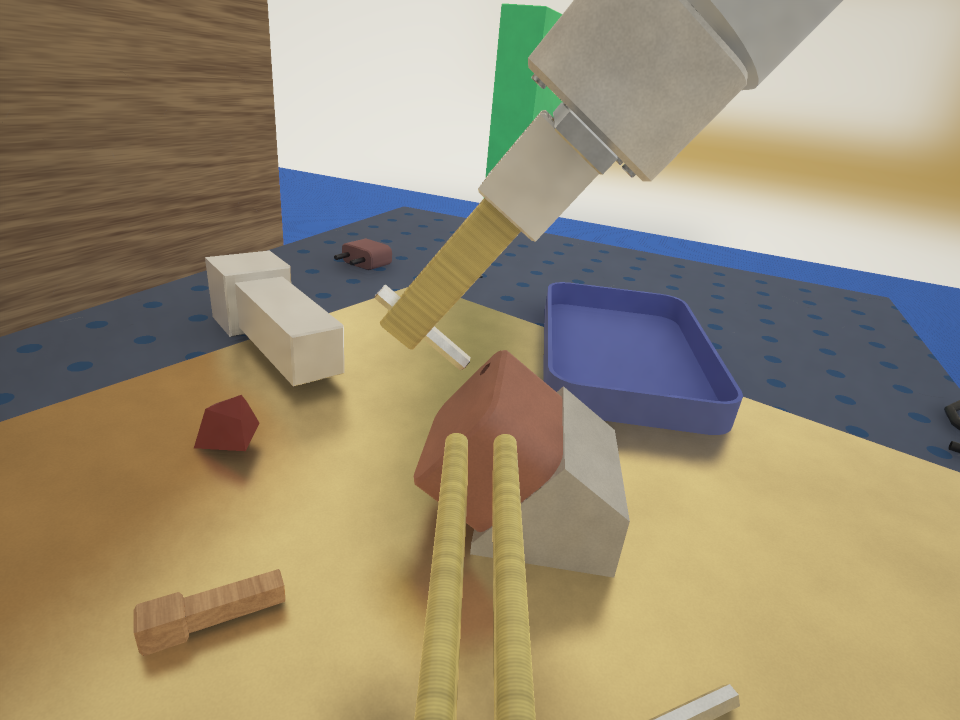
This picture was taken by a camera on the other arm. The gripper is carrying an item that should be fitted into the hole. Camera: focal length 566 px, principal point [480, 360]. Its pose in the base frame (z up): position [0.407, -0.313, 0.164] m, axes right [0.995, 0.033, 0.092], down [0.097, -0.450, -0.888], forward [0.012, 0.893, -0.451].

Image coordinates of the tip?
[465, 364]

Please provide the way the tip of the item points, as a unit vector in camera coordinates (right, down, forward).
[0.73, 0.63, 0.27]

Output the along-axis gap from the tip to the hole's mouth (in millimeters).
7.5 mm

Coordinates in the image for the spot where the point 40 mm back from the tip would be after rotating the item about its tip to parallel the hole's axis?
[390, 302]

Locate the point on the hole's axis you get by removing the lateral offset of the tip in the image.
[471, 357]

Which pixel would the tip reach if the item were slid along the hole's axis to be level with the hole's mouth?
[479, 375]

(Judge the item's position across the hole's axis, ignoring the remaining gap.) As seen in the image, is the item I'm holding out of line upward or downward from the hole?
downward

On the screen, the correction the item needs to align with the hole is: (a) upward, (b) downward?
(a) upward

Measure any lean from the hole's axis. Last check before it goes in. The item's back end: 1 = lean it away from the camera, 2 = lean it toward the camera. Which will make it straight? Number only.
1

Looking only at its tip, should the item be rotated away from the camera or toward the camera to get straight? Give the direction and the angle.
Toward the camera, 4°

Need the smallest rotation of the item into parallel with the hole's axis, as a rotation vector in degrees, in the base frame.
[-2, -2, -3]

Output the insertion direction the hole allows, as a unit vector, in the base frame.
[0.81, -0.07, -0.58]

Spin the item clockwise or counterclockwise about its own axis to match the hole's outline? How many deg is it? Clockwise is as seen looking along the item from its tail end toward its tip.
Can't tell exactly from this view: somewhere between 7 degrees clockwise and 21 degrees counterclockwise. I'd look again from closer, or from another side.

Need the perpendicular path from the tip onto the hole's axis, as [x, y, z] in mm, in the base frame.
[2.1, 1.1, 2.7]

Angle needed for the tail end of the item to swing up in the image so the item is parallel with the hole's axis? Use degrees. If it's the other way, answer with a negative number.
-1

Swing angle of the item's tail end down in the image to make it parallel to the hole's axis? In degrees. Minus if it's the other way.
1

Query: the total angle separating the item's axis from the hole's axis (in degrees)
4 degrees
